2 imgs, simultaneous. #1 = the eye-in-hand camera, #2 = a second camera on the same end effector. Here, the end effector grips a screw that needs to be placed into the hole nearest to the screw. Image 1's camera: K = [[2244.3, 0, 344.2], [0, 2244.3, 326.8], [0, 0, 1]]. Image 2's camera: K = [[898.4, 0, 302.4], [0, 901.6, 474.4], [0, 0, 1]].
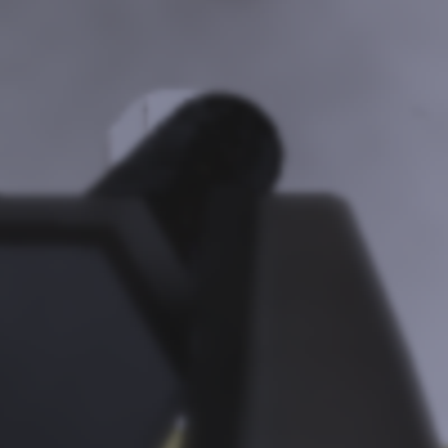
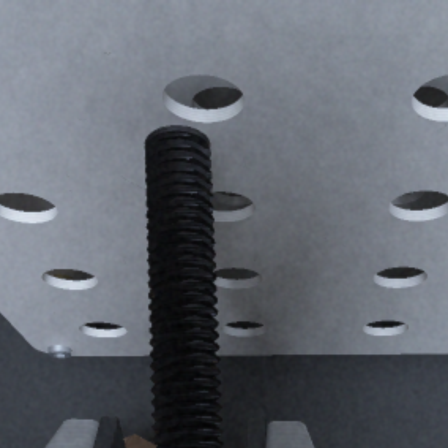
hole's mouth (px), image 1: (179, 163)
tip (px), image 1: (222, 153)
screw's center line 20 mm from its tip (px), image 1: (159, 225)
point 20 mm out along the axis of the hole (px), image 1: (129, 234)
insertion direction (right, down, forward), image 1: [0.07, -0.26, 0.96]
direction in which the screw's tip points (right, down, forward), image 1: [0.11, -0.26, 0.96]
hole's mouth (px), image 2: (203, 99)
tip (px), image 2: (177, 142)
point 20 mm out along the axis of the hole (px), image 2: (201, 262)
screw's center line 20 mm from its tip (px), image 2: (183, 304)
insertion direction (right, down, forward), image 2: [-0.01, -0.99, 0.17]
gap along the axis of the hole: 4.4 mm
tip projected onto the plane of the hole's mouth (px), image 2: (178, 108)
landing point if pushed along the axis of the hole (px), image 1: (230, 140)
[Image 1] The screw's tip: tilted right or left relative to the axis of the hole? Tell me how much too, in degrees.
3° right
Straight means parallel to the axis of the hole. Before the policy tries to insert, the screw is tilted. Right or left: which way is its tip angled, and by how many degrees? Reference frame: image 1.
Right, 3 degrees
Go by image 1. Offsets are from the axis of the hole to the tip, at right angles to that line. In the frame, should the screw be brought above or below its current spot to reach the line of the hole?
Below
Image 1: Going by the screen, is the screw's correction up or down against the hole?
The correction is down on the screen.
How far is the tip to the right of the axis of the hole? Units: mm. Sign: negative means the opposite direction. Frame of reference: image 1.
3.3
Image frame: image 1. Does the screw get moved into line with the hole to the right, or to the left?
left
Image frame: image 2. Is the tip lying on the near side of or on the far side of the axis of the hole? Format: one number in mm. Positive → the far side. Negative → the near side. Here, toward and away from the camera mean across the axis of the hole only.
2.1
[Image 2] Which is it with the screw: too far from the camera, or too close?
Too far from the camera, 2.1 mm.
